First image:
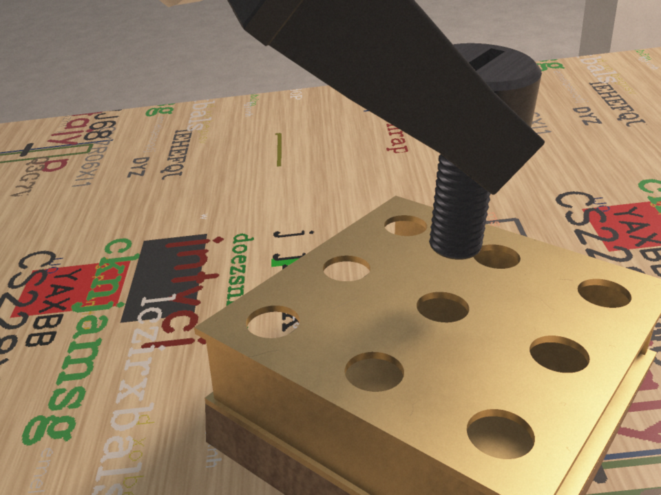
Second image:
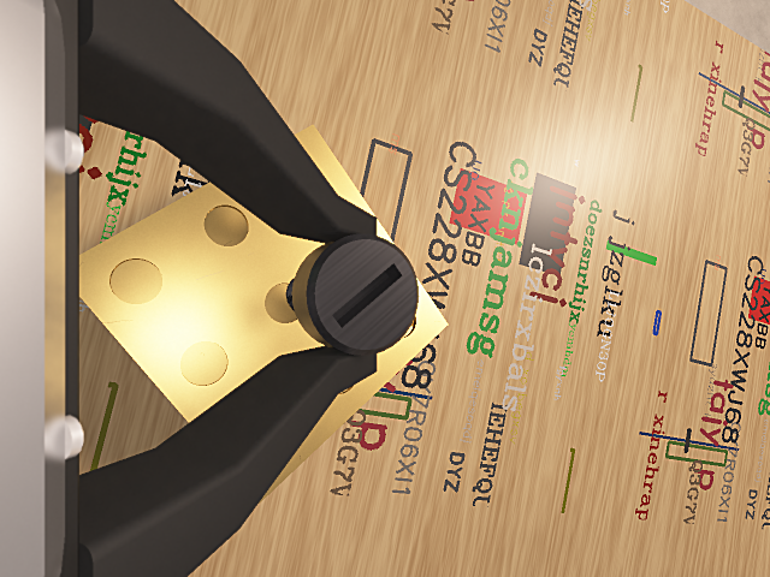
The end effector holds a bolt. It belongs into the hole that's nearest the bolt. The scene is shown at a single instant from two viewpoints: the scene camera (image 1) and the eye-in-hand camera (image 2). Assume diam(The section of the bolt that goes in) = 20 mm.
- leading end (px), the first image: (455, 245)
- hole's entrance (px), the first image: (442, 306)
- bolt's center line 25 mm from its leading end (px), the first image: (463, 188)
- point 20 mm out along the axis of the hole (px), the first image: (446, 263)
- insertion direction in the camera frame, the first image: [0.01, 0.86, 0.51]
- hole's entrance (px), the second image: (285, 303)
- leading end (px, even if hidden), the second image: (306, 294)
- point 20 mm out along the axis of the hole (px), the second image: (295, 300)
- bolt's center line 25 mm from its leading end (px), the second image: (323, 294)
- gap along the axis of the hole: 26.2 mm
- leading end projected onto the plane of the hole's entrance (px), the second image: (292, 299)
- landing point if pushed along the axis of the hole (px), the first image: (449, 302)
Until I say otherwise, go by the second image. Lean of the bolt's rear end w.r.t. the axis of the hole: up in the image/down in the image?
down
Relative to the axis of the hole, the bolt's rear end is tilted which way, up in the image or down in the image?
down
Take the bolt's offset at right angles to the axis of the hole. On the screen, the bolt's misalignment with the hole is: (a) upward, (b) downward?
(a) upward
